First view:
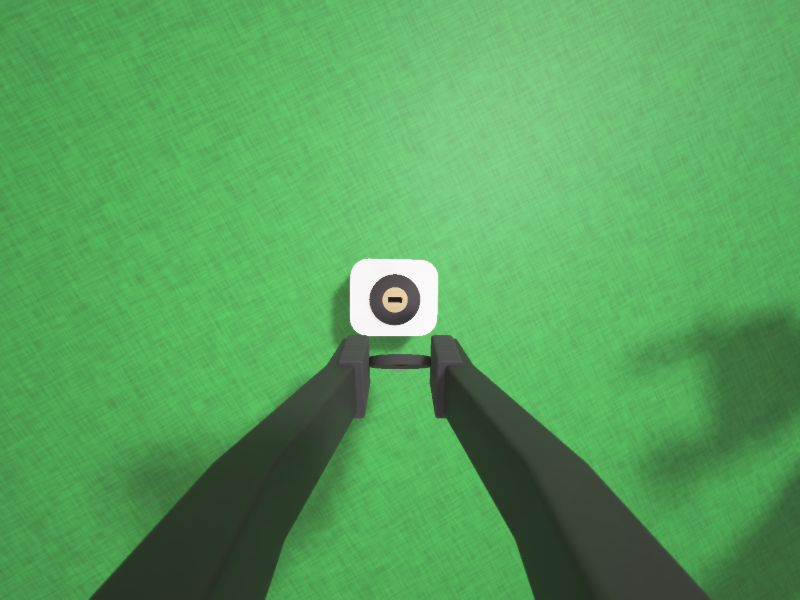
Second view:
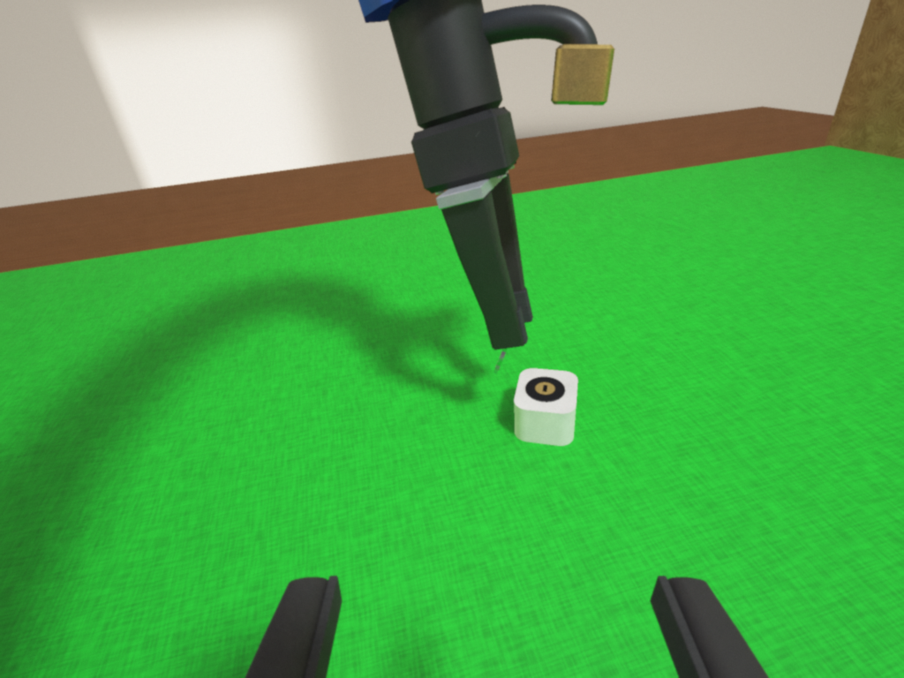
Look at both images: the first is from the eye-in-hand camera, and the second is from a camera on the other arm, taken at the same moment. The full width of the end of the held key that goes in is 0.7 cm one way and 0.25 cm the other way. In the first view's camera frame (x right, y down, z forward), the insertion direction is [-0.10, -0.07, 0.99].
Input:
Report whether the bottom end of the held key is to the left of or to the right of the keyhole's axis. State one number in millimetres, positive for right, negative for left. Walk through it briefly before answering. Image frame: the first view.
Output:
Tip at x=400, y=369, keyhole at x=395, y=299
Gap along the axis ≈ 10.9 mm
Pushed straight in, it lands at x=397, y=363
Its miss has a component of 2.7 px right
Scale that way ≈ 1.92 px/mm
Offset = 2.7 / 1.92 = 1.4 mm
So: 1.4
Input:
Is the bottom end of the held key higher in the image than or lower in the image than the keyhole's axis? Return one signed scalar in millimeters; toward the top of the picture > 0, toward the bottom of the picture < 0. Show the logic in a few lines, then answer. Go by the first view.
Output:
Tip at x=400, y=369, keyhole at x=395, y=299
Gap along the axis ≈ 10.9 mm
Pushed straight in, it lands at x=397, y=363
Its miss has a component of 63.5 px toward the bottom of the picture
Scale that way ≈ 1.91 px/mm
Offset = 63.5 / 1.91 = 33.2 mm
So: -33.2
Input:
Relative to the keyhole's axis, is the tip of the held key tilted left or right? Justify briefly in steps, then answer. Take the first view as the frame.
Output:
Tip at x=400, y=369
30 mm back along its center line: x=400, y=363
If it were straight, that would be at x=407, y=389
The difference has a component of 7.2 px left
At about 2.48 px/mm, that's 7.2 / 2.48 = 2.9 mm
Its back end leans asin(2.9 / 30) = 6° that way, so its tip points right
So: right
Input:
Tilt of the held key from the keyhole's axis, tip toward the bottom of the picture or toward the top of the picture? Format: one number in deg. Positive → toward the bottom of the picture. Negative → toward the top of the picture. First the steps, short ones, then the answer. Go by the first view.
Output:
Tip at x=400, y=369
30 mm back along its center line: x=400, y=363
If it were straight, that would be at x=407, y=389
The difference has a component of 25.1 px toward the top of the picture
At about 2.45 px/mm, that's 25.1 / 2.45 = 10.2 mm
Its back end leans asin(10.2 / 30) = 20° that way, so its tip points toward the bottom of the picture
So: 20
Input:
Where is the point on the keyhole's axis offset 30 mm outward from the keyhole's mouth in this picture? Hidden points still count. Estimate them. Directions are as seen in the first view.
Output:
x=401, y=304
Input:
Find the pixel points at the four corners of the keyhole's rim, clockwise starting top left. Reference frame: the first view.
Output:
x=388, y=297, x=402, y=297, x=402, y=302, x=387, y=302
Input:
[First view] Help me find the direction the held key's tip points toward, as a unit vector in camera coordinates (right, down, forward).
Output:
[0.00, 0.28, 0.96]
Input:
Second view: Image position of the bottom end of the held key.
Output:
x=495, y=372
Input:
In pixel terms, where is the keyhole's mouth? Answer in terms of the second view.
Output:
x=545, y=388
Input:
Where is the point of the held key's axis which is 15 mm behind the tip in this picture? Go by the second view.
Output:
x=502, y=354
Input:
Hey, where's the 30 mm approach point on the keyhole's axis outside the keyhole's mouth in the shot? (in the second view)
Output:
x=546, y=351
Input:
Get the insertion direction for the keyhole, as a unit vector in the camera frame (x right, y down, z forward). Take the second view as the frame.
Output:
[0.08, 0.84, 0.53]
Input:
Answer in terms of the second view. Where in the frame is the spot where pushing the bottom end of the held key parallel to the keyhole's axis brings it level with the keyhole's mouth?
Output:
x=495, y=385
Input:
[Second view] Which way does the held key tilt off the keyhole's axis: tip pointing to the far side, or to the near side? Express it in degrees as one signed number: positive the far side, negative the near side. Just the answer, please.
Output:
-3
